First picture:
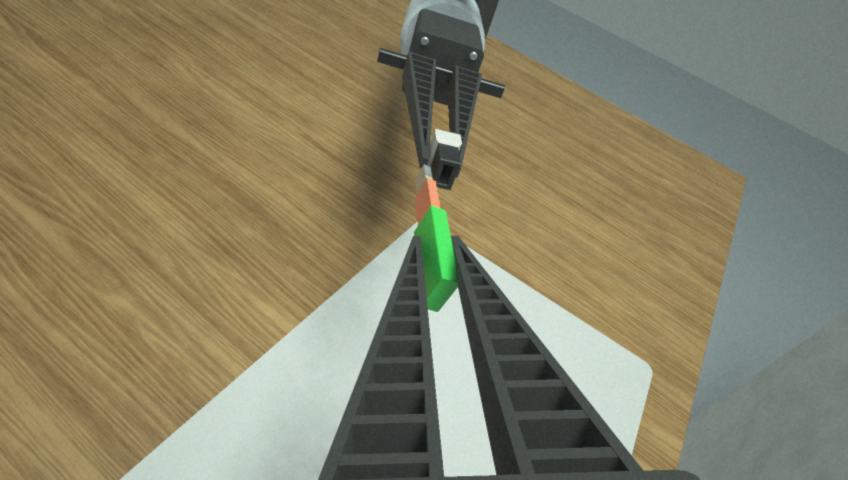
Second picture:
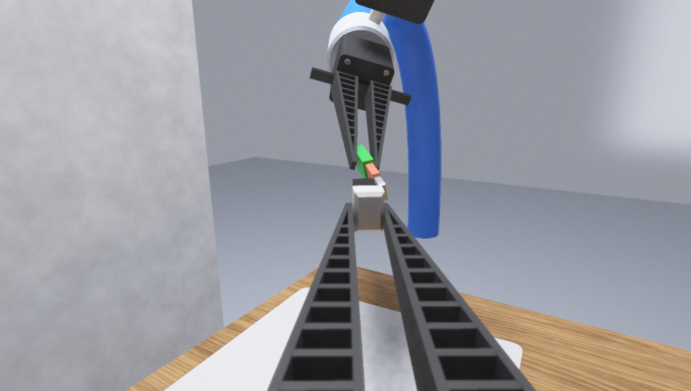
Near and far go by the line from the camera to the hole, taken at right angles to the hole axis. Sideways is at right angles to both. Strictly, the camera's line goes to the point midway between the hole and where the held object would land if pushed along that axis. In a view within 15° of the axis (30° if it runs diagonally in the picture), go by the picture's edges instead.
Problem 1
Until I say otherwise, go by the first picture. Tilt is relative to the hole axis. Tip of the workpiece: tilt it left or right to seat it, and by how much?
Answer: Right by 3°
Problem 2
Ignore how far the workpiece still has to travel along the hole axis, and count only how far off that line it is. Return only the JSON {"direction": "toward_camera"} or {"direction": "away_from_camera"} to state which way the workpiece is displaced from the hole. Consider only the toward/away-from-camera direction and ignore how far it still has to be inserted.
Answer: {"direction": "toward_camera"}
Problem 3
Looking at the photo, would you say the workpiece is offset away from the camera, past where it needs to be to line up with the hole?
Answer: No
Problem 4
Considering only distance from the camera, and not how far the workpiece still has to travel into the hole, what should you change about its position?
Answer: Move it farther from the camera
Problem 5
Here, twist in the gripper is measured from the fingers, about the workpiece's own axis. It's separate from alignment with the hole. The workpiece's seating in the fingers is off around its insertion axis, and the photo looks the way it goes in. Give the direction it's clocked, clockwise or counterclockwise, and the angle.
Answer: clockwise, 27°
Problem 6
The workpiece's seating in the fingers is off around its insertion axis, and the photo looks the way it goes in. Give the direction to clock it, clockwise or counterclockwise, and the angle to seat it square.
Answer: counterclockwise, 27°
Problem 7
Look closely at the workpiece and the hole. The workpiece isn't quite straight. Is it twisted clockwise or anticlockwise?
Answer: clockwise
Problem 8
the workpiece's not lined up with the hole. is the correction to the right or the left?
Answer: to the right
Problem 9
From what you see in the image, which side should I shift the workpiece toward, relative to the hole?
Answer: The right
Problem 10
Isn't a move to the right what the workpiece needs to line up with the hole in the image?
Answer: Yes
